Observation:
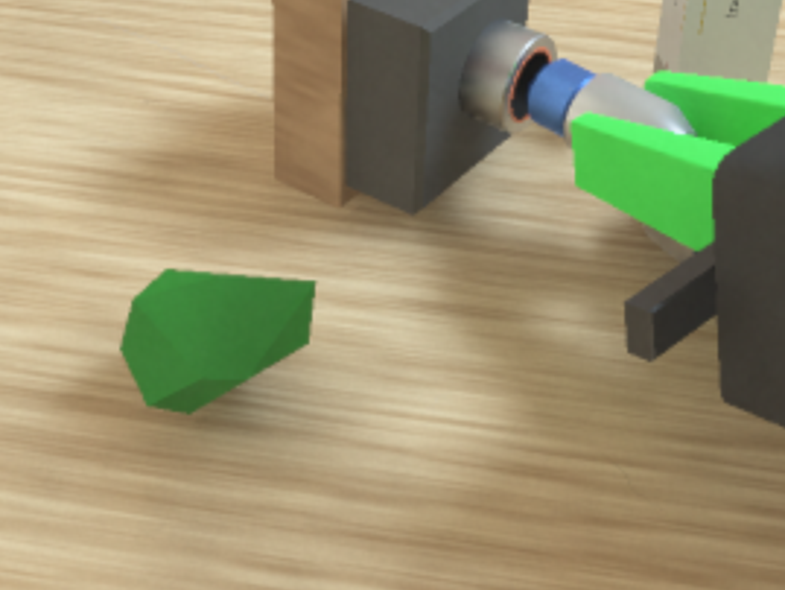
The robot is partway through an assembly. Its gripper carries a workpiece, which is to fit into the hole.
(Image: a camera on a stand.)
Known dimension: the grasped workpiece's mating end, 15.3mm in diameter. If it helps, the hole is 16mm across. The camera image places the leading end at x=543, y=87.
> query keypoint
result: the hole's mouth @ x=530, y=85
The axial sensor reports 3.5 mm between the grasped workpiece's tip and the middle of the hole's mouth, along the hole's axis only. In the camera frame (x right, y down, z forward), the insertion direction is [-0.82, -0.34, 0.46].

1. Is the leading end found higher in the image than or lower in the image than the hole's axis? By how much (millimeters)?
0.6 mm higher
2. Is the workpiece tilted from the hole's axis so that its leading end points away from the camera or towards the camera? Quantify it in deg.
9 degrees away
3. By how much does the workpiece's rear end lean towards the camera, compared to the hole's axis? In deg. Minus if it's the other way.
9
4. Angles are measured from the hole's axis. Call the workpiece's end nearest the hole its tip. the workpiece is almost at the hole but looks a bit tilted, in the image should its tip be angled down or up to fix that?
its tip should be angled down.
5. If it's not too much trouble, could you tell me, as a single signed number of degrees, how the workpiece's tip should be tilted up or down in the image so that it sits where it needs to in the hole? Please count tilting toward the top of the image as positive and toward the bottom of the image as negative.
-5°
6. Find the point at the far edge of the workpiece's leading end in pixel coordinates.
x=555, y=92
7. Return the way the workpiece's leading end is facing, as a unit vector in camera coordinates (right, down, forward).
[-0.70, -0.41, 0.58]
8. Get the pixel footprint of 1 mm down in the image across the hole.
4.6
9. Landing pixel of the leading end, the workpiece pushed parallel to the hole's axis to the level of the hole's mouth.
x=529, y=81
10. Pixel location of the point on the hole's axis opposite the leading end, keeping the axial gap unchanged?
x=544, y=90
